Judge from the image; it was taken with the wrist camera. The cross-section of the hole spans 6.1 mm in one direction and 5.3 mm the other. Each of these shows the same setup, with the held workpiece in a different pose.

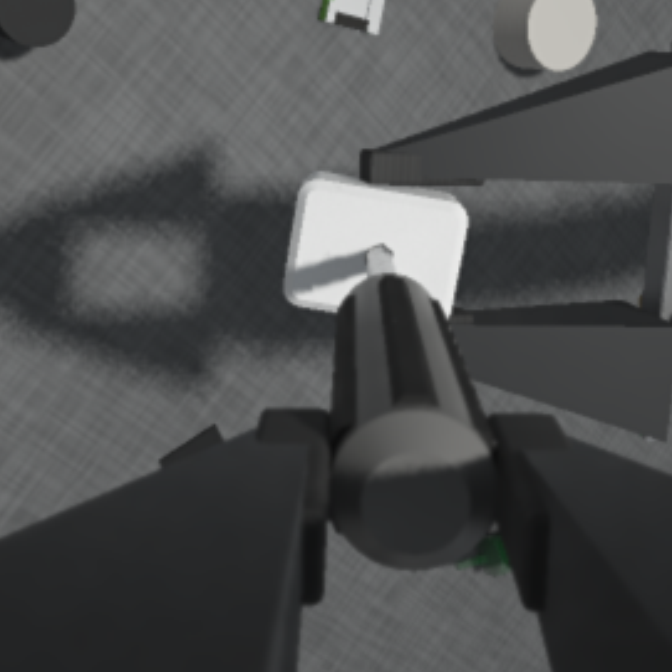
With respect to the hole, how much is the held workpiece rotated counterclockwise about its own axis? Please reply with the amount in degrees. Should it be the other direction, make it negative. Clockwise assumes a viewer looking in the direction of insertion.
0
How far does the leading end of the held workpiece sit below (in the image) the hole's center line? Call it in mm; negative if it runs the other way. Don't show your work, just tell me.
0
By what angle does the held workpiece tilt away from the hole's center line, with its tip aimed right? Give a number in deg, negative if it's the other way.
0
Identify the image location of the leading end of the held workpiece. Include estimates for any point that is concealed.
x=379, y=258

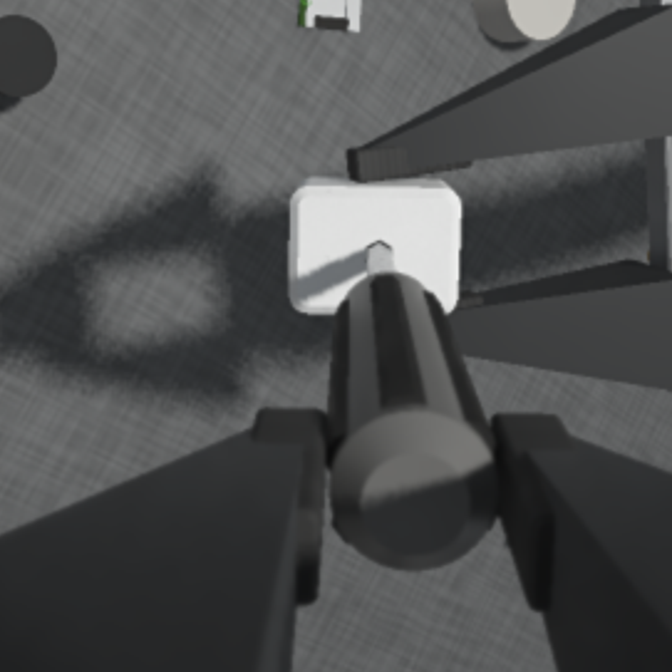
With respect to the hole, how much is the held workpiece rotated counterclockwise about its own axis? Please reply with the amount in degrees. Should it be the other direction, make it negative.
0
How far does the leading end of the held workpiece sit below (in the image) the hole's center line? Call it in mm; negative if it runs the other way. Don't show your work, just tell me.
0
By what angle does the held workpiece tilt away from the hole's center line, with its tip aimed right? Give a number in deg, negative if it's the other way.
0
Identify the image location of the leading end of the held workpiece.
x=379, y=256

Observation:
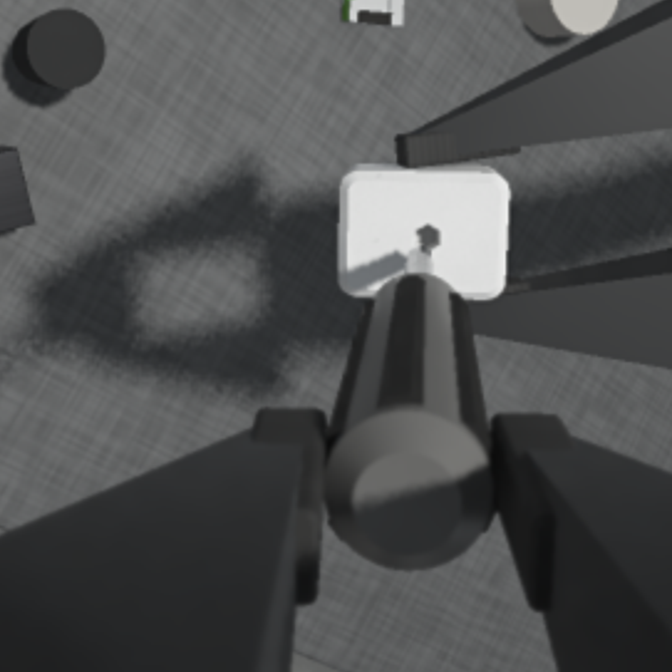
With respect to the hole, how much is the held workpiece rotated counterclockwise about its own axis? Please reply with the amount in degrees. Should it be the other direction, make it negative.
0
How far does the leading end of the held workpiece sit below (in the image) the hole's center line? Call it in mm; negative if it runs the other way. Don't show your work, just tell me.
3
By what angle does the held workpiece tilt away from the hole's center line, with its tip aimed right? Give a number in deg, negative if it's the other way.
2
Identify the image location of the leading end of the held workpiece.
x=420, y=257

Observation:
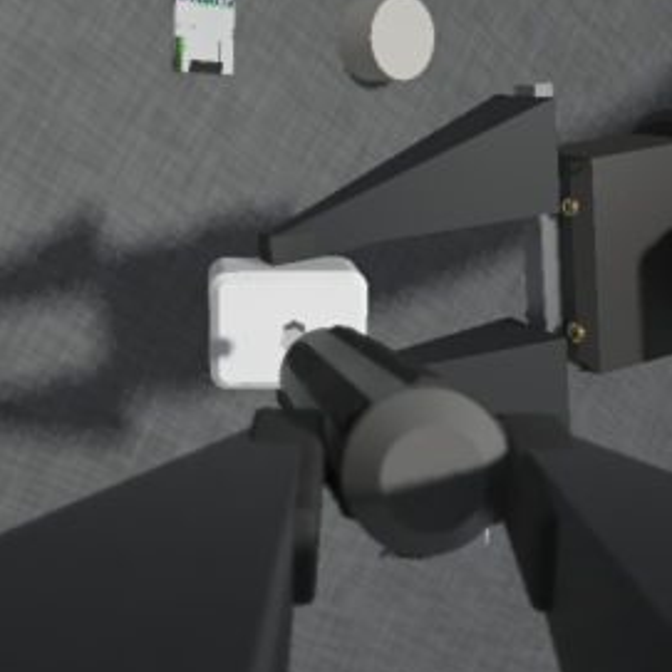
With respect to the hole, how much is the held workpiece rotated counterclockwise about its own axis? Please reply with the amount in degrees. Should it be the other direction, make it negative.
-15
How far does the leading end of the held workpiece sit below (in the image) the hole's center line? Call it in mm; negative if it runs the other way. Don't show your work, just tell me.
-4
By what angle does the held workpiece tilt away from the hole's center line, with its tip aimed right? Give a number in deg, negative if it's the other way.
0
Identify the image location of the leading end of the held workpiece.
x=292, y=340

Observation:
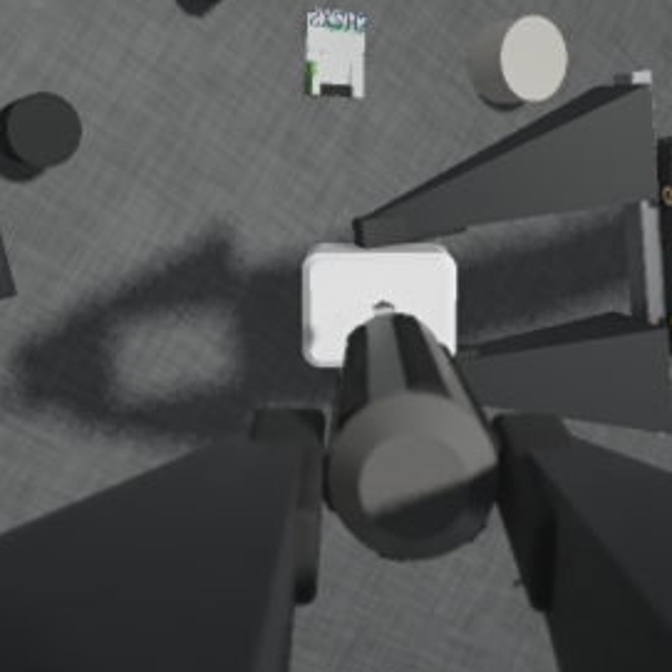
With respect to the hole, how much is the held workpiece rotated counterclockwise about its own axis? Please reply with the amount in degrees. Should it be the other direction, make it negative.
-20
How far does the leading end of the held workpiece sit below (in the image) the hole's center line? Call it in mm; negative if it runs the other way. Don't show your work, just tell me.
-3
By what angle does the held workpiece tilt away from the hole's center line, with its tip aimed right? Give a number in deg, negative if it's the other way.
0
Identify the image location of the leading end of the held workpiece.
x=385, y=319

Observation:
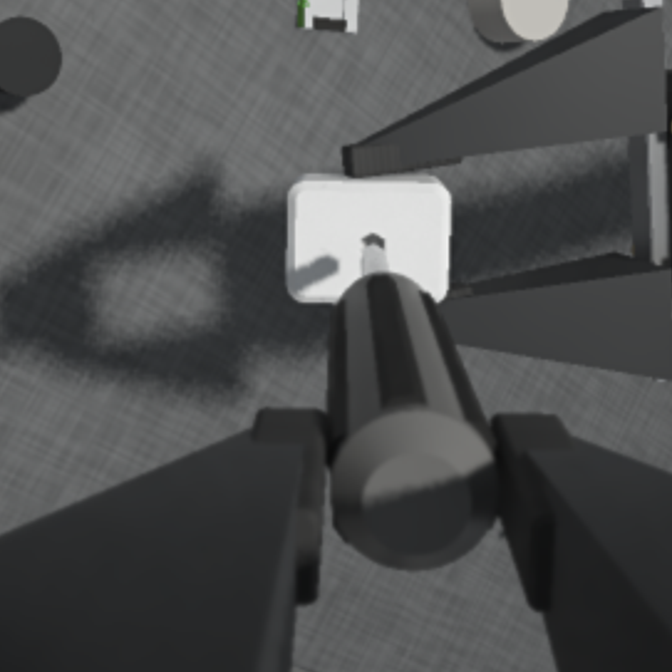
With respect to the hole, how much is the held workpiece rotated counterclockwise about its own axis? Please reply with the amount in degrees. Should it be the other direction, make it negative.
0
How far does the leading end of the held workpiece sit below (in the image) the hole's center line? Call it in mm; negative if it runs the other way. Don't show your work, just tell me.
0
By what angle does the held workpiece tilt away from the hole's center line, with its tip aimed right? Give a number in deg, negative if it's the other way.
-1
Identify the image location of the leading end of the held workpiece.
x=372, y=256

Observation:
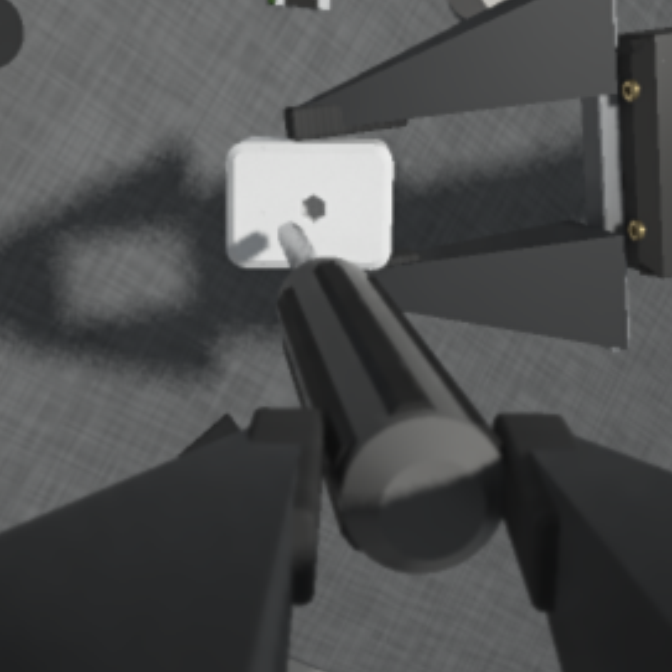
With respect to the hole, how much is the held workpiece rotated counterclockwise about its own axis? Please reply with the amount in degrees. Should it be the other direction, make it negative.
0
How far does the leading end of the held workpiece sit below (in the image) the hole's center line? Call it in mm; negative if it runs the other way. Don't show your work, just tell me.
4
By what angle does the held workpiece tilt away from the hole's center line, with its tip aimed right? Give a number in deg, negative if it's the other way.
-9
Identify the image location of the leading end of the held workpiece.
x=289, y=233

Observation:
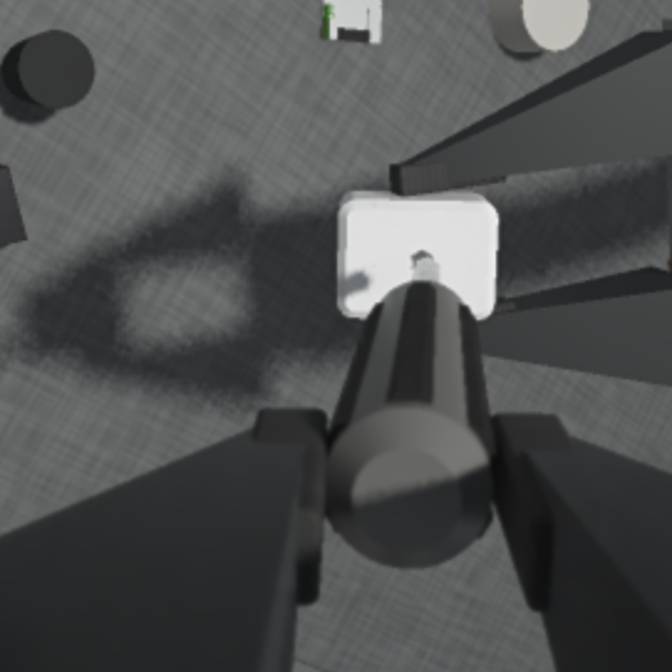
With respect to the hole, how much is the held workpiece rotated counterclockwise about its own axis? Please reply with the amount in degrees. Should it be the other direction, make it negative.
-7
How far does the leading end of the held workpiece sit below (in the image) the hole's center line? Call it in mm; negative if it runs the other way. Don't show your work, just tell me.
-2
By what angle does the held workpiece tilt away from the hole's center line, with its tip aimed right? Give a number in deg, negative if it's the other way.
5
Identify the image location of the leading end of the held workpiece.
x=427, y=269
